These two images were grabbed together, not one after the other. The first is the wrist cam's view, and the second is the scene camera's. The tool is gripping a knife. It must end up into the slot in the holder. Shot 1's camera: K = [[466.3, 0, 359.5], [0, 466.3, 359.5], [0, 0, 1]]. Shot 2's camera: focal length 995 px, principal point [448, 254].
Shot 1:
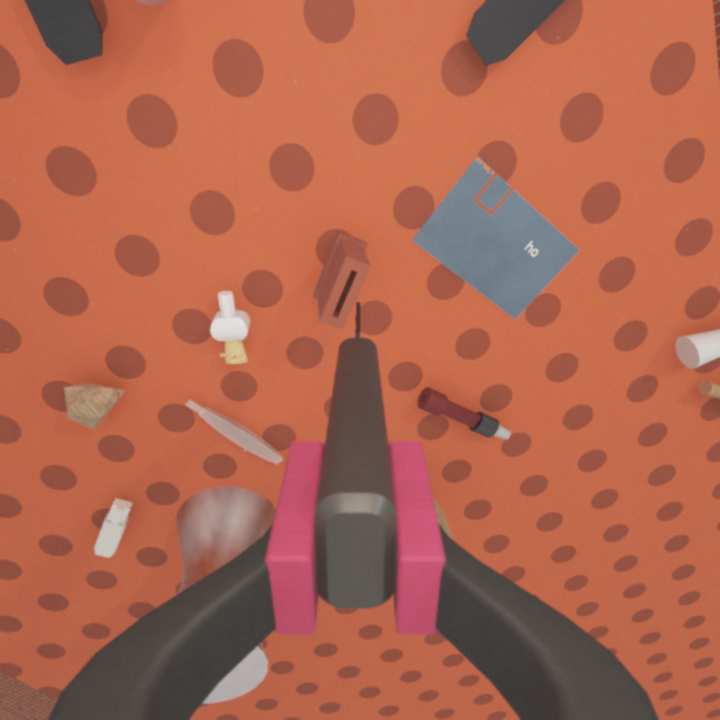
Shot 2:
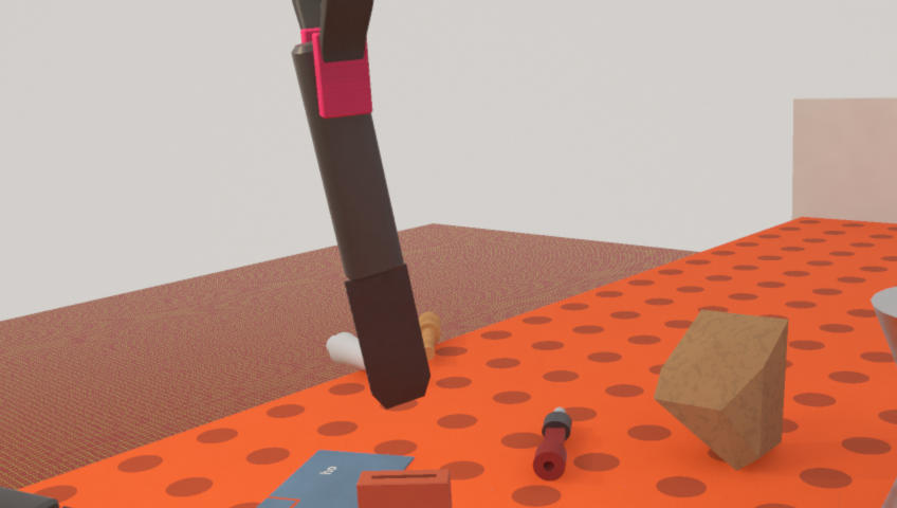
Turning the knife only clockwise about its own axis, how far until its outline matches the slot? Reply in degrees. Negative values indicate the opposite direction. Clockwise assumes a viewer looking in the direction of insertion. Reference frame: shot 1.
23
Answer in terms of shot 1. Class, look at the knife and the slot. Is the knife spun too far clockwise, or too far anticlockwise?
anticlockwise
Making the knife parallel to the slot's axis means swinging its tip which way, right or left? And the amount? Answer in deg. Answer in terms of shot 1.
Left, 4 degrees
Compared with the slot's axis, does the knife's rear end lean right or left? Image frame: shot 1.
Left
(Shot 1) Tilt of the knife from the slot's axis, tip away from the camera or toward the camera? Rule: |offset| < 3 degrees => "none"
Away
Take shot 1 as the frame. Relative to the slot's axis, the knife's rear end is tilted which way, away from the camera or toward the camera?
Toward
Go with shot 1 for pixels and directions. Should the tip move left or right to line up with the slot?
Left
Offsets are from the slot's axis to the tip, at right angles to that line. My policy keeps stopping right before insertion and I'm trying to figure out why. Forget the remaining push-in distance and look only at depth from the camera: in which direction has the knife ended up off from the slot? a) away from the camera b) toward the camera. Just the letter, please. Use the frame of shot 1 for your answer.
a
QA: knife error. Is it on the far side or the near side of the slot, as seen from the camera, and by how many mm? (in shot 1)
Far side, 4.5 mm
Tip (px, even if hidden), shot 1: [358, 325]
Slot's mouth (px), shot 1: [344, 294]
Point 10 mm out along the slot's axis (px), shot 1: [346, 302]
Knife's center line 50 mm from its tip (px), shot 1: [358, 362]
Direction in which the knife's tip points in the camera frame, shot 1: [0.00, -0.32, 0.95]
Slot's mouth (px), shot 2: [403, 476]
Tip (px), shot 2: [405, 402]
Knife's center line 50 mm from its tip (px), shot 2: [378, 287]
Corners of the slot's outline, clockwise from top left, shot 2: [371, 475], [436, 474], [436, 477], [370, 478]
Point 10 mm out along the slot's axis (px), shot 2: [402, 452]
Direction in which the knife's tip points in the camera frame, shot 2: [0.19, 0.92, 0.34]
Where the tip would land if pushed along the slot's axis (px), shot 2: [409, 470]
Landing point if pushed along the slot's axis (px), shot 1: [352, 301]
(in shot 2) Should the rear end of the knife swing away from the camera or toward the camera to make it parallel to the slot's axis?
Away
